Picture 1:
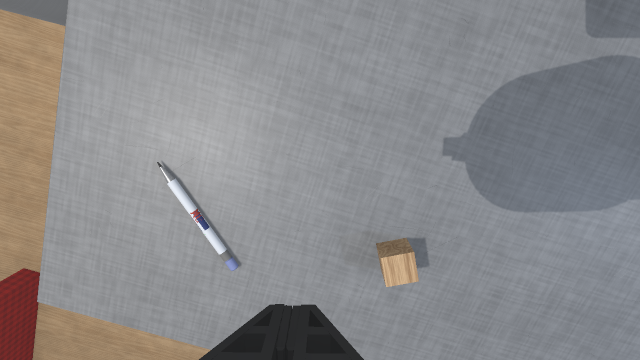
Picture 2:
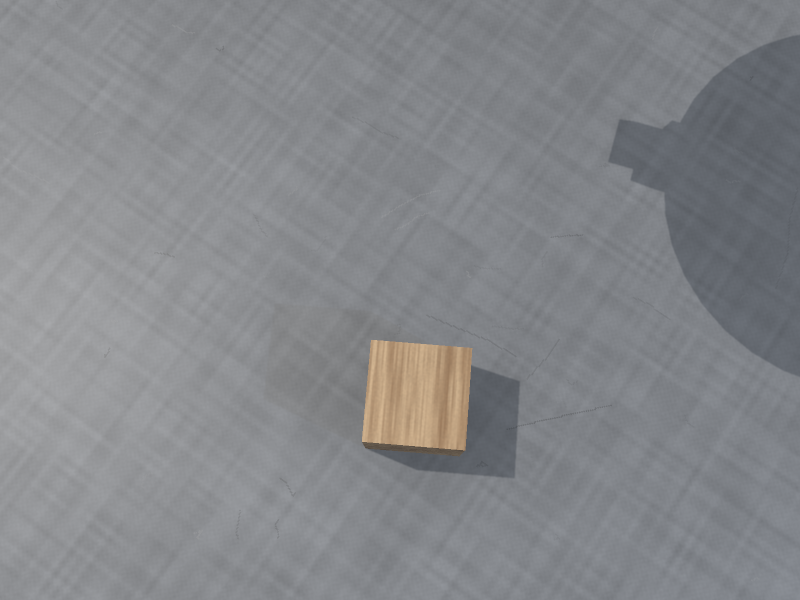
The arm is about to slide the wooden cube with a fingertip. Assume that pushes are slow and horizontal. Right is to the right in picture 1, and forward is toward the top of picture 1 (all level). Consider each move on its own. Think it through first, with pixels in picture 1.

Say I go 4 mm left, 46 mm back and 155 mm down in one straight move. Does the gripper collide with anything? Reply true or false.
Path of the gripper's tip: [293, 316] to [309, 236]
Height above the table: 182 mm to 27 mm
Nothing is in the way.
Answer: false

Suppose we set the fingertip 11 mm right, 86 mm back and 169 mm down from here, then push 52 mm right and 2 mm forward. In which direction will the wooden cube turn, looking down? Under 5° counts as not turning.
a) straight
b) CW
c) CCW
Center of mass: [396, 261]
Path: [328, 273] to [389, 271]
Looking along the push, its line passes 10 mm right of the center of mass.
Pushing on the right turns it counterclockwise.
Answer: c

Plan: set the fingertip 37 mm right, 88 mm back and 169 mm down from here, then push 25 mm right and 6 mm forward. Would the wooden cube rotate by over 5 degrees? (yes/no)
Center of mass: [396, 261]
Path: [359, 275] to [389, 270]
Looking along the push, its line passes 7 mm right of the center of mass.
Pushing on the right turns it counterclockwise.
Answer: yes

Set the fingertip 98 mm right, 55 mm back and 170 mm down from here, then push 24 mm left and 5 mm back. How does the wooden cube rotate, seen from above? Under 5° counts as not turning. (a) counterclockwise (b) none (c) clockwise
Center of mass: [396, 261]
Path: [434, 240] to [404, 245]
Looking along the push, its line passes 12 mm right of the center of mass.
Pushing on the right turns it counterclockwise.
Answer: a

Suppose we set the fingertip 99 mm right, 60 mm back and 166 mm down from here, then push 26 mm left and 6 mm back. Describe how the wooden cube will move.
Center of mass: [396, 261]
Path: [437, 247] to [405, 253]
Looking along the push, its line passes 7 mm right of the center of mass.
Pushing on the right turns it counterclockwise.
Answer: It slides, and turns counterclockwise by about 30° (seen from above).
